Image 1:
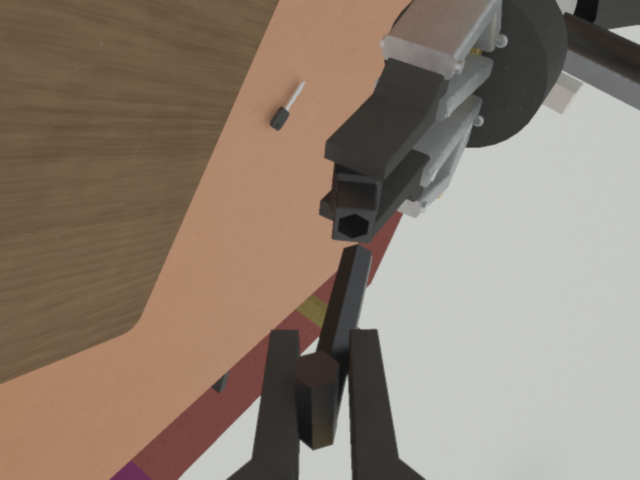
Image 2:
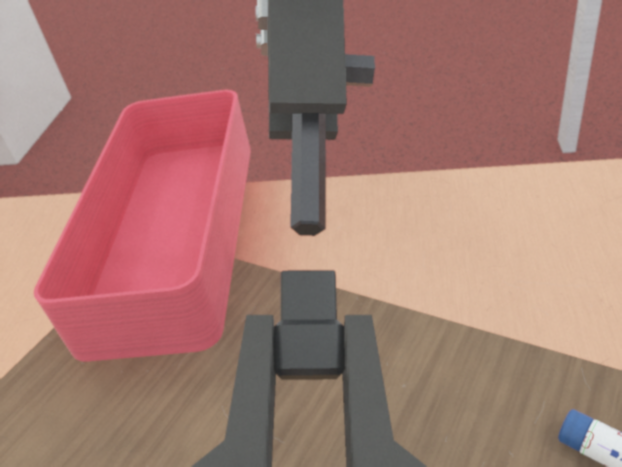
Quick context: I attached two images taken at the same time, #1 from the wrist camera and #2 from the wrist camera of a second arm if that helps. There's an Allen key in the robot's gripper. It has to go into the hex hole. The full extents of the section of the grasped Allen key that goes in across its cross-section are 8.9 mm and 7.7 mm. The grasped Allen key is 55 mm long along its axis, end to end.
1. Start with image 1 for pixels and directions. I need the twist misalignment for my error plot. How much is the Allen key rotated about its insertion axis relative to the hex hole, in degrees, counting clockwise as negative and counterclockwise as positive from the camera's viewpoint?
4.2°
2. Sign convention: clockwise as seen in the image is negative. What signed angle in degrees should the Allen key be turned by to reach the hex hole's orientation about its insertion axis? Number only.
-4.2
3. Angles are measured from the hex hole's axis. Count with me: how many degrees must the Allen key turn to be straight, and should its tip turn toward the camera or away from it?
1.7 degrees, toward the camera.
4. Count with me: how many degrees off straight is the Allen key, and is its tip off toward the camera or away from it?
1.7 degrees, away from the camera.
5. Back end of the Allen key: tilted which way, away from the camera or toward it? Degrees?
Toward the camera, 1.7°
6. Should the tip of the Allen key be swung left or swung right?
It should be swung left.
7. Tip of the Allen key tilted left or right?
Right
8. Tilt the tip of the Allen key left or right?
Left
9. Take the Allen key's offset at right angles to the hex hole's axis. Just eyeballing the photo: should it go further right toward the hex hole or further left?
It should go further left.
